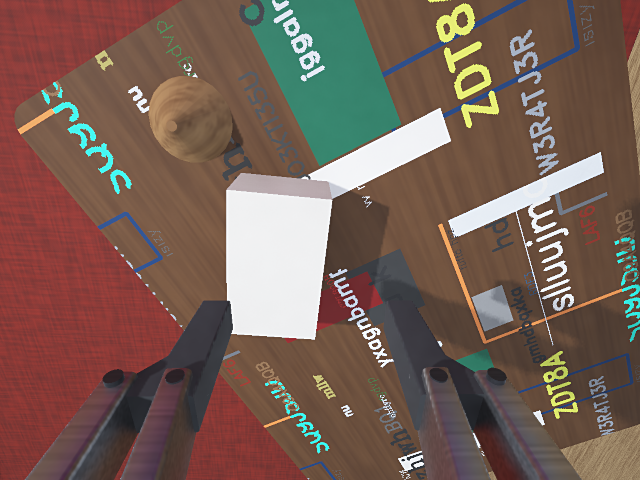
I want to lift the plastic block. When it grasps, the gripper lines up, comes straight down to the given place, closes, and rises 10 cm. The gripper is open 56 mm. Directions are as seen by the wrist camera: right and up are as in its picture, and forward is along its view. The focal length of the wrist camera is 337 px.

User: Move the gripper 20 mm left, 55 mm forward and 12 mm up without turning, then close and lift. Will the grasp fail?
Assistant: No
